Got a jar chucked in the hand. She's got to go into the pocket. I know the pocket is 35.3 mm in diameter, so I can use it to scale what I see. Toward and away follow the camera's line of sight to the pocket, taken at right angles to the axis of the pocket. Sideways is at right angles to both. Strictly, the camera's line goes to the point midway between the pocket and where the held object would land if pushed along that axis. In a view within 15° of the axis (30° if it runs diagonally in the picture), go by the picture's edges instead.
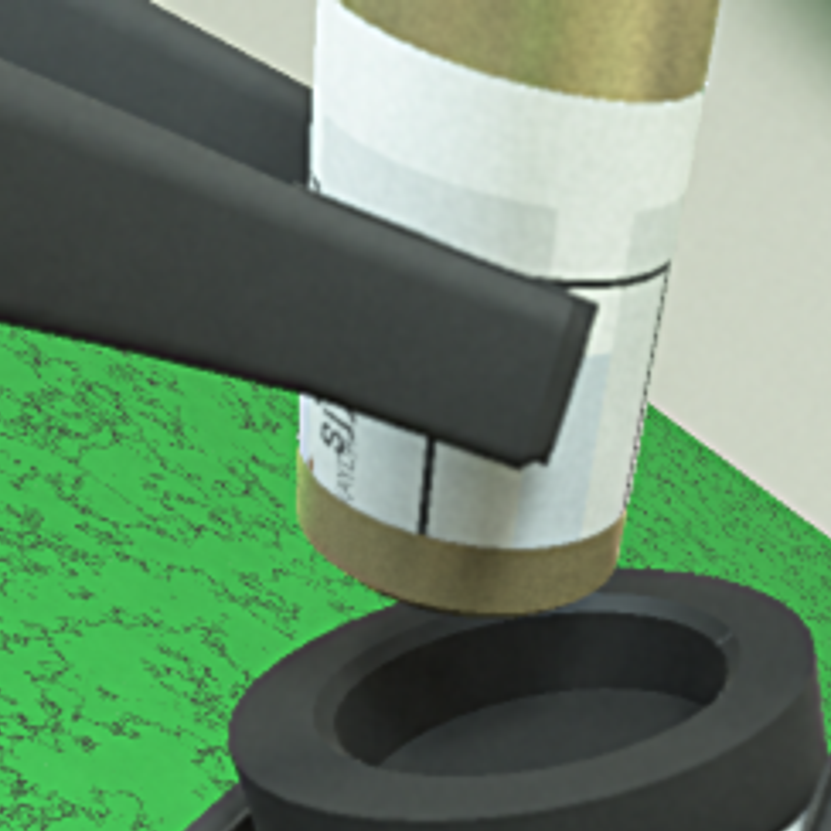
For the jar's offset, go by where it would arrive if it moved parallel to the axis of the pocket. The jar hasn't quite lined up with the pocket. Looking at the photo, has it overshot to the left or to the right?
It has overshot to the left.
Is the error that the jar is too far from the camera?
Yes
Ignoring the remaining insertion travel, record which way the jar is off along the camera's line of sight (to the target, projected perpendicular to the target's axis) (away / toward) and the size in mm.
Away, 11.6 mm
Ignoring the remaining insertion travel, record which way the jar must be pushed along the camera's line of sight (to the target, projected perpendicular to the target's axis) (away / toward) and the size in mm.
Toward, 11.6 mm
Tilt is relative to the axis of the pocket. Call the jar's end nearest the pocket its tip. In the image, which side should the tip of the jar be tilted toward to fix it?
Right
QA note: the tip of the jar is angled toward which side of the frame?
Left
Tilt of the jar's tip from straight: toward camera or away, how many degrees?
Away, 14°
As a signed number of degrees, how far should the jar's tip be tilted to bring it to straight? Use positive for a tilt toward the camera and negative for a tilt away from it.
+14°
